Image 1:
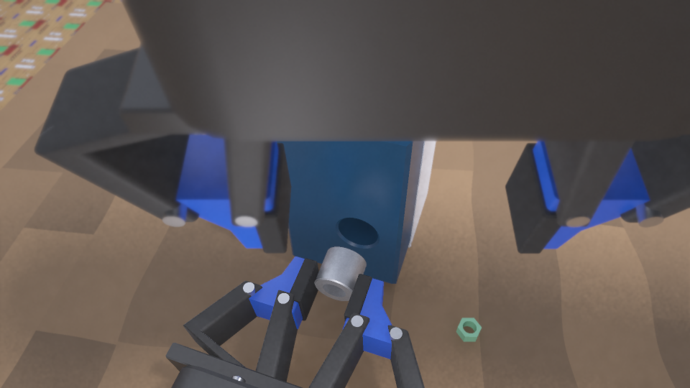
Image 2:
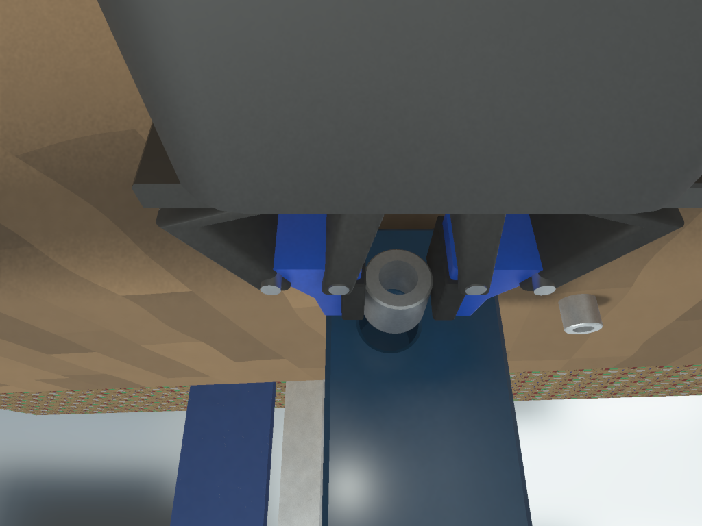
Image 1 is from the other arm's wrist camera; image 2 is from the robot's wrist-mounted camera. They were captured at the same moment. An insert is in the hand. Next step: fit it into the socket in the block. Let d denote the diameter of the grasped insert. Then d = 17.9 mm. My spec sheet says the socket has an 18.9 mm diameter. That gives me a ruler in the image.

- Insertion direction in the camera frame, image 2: [0.01, 0.43, 0.90]
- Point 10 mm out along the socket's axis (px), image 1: (350, 250)
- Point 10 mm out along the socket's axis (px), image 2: (391, 309)
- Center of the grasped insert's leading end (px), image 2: (393, 304)

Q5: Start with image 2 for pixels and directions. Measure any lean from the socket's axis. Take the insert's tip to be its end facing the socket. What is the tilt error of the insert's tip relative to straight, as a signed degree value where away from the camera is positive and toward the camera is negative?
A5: -5°

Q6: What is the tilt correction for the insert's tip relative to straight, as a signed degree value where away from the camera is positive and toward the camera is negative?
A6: +5°
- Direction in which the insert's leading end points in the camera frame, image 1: [0.33, -0.76, 0.56]
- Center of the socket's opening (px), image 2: (389, 320)
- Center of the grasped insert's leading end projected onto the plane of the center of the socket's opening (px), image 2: (389, 321)
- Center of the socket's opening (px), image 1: (357, 233)
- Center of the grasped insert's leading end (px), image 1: (346, 258)
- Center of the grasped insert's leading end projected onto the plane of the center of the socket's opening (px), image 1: (357, 233)
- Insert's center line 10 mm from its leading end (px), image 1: (338, 278)
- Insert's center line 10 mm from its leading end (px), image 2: (396, 287)
